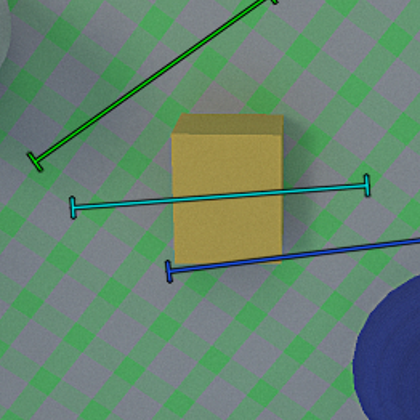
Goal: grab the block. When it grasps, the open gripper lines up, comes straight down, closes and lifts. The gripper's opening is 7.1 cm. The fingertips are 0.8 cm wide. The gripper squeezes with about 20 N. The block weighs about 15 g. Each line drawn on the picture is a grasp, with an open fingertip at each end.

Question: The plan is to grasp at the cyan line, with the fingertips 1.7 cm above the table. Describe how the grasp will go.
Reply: It's held firmly, and lifts cleanly.
